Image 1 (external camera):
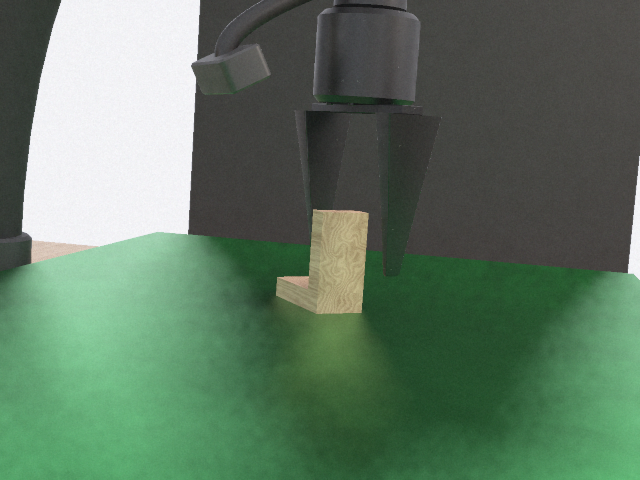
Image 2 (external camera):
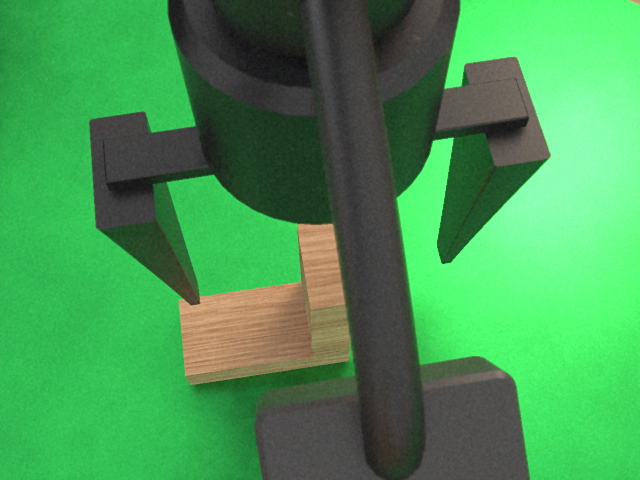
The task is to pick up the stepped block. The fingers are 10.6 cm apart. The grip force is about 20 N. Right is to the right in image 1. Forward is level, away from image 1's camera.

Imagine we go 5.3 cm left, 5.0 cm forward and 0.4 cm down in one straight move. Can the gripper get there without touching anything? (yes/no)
no
